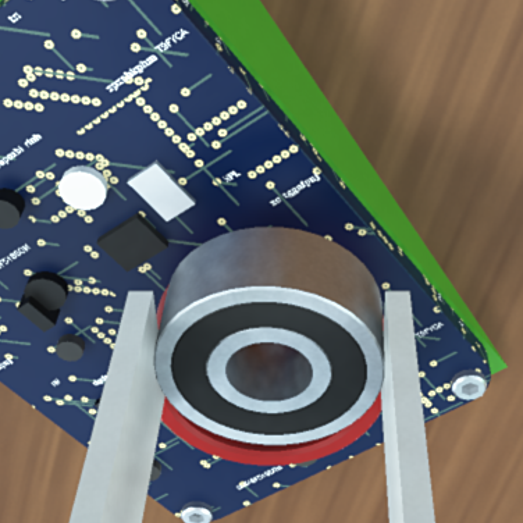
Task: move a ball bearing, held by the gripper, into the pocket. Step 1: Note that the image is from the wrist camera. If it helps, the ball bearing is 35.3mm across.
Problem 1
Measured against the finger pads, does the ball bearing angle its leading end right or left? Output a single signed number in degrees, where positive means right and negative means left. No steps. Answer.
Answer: +1
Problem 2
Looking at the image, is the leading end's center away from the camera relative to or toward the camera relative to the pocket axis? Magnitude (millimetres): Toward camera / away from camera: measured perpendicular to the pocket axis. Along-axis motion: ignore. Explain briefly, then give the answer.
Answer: Leading end at [274, 310], pocket at [266, 387]
Gap along the axis ≈ 1.8 mm
Pushed straight in, it lands at [274, 302]
Its miss has a component of 85.3 px toward the camera
Scale that way ≈ 4.22 px/mm
Offset = 85.3 / 4.22 = 20.2 mm
=> toward, 20.2 mm
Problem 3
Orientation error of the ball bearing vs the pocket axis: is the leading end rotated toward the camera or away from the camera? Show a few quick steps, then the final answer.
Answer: Leading end at [274, 310]
10 mm back along its center line: [270, 355]
If it were straight, that would be at [271, 353]
The difference has a component of 2.0 px away from the camera
At about 4.63 px/mm, that's 2.0 / 4.63 = 0.4 mm
Its back end leans asin(0.4 / 10) = 2° that way, so its leading end points toward the camera
=> toward
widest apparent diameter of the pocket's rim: 203 px
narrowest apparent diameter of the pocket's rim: 142 px
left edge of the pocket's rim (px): [164, 381]
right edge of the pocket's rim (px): [367, 393]
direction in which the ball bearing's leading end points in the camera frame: [0.01, -0.61, 0.79]
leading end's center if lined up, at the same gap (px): [266, 395]
